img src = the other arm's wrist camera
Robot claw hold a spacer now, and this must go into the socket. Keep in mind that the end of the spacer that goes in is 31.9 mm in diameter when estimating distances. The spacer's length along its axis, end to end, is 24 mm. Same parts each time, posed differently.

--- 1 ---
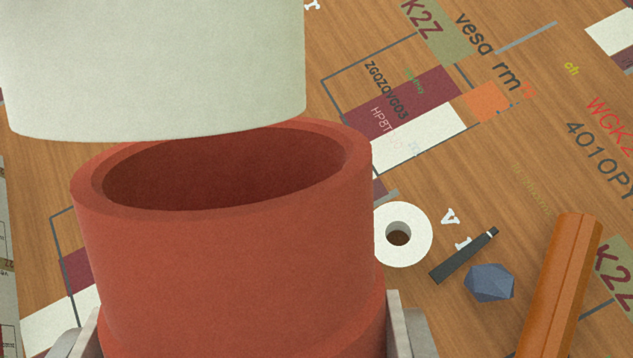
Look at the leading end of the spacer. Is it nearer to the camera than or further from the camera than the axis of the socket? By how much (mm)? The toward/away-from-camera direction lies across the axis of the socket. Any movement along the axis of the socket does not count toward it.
nearer, 10 mm
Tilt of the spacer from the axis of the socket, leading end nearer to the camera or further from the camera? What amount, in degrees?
nearer, 4 degrees
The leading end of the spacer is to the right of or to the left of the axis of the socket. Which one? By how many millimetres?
left, 6 mm
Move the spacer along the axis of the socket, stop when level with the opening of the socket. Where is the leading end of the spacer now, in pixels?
[183, 187]
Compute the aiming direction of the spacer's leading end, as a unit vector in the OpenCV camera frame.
[0.02, 0.95, 0.30]

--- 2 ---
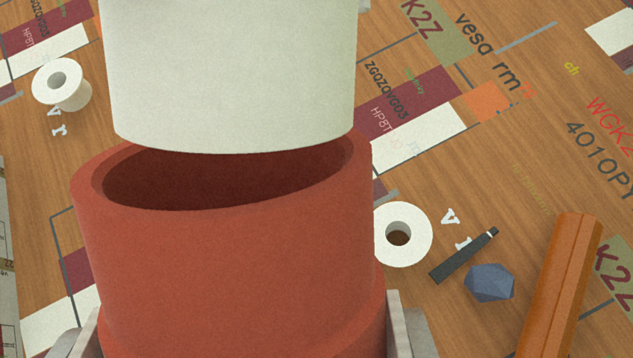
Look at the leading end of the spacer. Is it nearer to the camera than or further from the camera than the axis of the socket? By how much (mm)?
nearer, 2 mm
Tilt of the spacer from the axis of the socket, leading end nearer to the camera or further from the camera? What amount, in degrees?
nearer, 1 degree
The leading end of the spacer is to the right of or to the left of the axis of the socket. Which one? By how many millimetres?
right, 2 mm
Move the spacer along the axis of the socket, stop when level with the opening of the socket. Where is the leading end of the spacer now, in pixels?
[243, 157]
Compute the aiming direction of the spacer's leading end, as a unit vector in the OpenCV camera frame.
[-0.02, 0.94, 0.34]

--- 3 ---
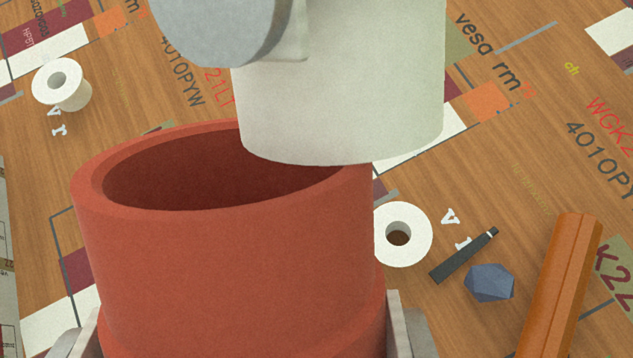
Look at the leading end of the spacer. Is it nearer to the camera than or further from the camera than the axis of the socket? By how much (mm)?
further, 7 mm
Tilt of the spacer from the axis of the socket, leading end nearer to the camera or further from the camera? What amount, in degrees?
further, 2 degrees
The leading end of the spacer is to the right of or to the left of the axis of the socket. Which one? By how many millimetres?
right, 18 mm
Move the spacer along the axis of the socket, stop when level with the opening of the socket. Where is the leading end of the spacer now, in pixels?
[341, 131]
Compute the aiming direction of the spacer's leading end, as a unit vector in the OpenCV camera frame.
[0.08, 0.91, 0.40]

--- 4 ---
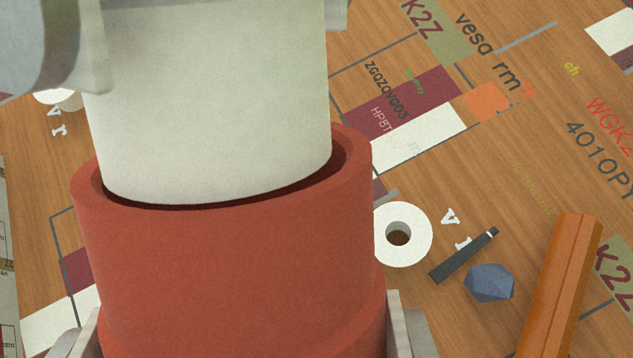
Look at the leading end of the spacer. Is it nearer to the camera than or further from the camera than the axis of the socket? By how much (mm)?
nearer, 1 mm
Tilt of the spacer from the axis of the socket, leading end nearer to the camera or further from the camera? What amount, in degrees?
0 degrees
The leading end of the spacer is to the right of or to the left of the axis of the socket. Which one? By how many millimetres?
left, 1 mm
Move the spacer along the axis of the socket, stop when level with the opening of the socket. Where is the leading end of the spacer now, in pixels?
[221, 157]
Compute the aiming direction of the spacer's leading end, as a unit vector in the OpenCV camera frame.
[0.06, 0.93, 0.37]

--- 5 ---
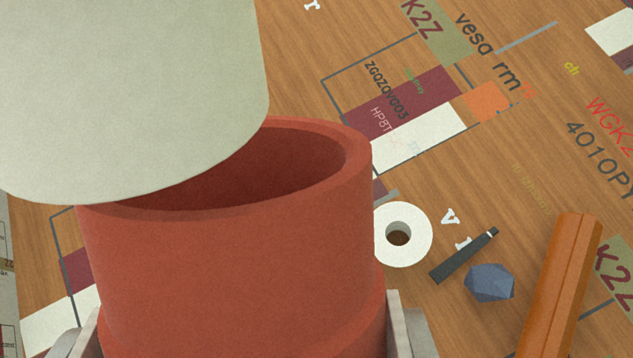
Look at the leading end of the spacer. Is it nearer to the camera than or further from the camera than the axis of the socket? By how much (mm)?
nearer, 8 mm
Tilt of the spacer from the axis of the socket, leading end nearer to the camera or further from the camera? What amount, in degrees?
further, 15 degrees
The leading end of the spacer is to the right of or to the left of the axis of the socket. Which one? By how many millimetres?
left, 11 mm
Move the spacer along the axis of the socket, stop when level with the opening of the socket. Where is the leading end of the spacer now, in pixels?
[150, 187]
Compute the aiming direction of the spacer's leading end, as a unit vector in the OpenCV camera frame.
[0.08, 0.79, 0.61]

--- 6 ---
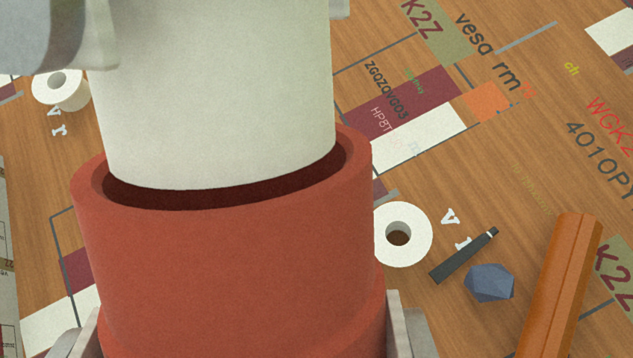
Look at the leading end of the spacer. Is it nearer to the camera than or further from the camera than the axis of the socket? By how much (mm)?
0 mm
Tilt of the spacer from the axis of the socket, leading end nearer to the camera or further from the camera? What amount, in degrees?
0 degrees
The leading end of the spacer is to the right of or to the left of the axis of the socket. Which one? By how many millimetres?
0 mm
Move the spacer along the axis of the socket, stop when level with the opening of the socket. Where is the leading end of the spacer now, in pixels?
[227, 154]
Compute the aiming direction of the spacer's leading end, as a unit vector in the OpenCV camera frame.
[0.06, 0.93, 0.37]

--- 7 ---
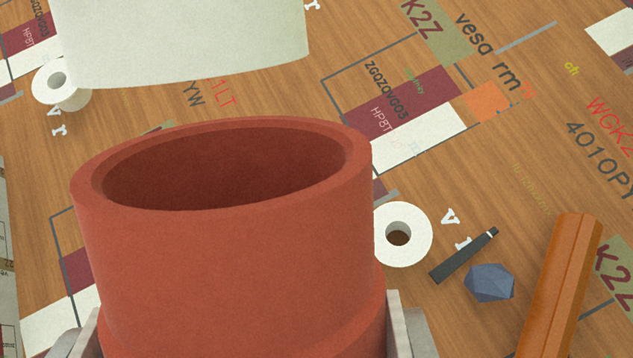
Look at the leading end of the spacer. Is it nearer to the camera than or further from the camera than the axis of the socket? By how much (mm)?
further, 2 mm
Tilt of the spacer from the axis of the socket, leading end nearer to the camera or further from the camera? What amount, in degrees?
nearer, 3 degrees
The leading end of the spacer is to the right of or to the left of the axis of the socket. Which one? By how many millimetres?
left, 3 mm
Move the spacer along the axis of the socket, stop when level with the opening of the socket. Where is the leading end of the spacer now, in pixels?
[209, 151]
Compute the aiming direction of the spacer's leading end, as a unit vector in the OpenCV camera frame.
[0.11, 0.94, 0.33]
